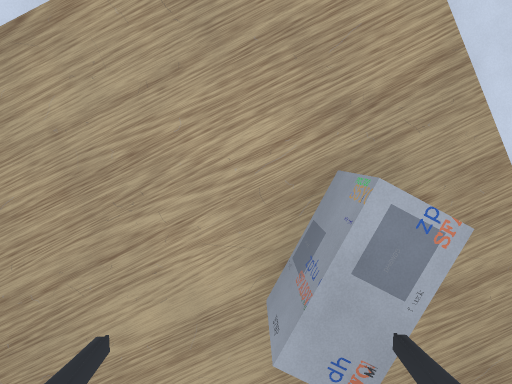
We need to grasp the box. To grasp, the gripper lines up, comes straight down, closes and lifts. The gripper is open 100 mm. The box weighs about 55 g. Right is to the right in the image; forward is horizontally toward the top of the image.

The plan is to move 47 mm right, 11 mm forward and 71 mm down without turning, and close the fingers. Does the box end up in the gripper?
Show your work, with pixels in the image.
Open fingertips: [247, 253] and [422, 252]
Their height above the table: 2 mm
Way in: clear.
The fingers overlap it by 58 mm from their tips.
Width at the pads: 51 mm
Once gripped, the pads press on it about 25° from head-on.
Weight: about 55 g
Center of mass: [349, 271], 1 mm horizontally from the middle of where it's gripped
The pads can hold that.
Answer: Yes.
